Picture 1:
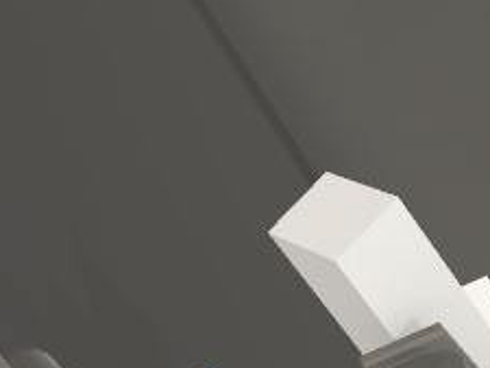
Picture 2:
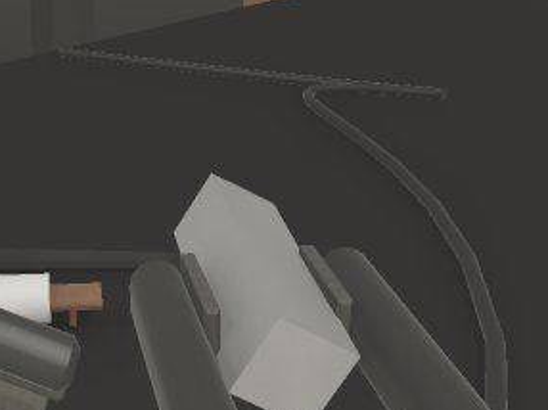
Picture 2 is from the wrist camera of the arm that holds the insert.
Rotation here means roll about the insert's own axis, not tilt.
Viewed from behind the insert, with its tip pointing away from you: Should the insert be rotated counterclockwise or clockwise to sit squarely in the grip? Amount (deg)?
counterclockwise, 31 deg
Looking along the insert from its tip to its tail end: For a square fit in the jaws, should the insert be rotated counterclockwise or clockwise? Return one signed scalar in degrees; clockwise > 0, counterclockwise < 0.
31
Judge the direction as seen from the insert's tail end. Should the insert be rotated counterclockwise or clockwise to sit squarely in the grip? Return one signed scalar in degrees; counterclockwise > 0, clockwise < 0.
31
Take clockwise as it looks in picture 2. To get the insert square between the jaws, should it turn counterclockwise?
yes
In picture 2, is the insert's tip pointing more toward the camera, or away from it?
away
